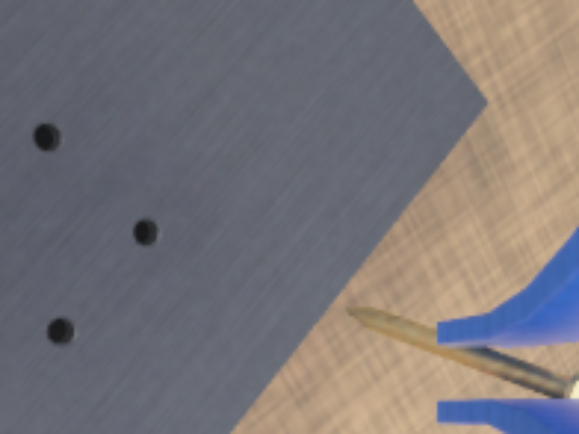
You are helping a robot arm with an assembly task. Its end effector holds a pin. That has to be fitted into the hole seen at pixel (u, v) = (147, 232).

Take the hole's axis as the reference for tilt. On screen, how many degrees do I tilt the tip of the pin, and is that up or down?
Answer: 9°, down
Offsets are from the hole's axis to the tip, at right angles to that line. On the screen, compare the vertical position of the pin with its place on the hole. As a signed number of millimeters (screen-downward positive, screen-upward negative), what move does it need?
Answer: -7.4 mm
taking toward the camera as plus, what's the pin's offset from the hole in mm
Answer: -19.8 mm
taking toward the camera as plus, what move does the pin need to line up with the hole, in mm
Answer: +19.8 mm
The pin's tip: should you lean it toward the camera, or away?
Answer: away
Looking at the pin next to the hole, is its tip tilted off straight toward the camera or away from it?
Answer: Its tip is tilted off toward the camera.
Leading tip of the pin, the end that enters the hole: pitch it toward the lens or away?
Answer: Away
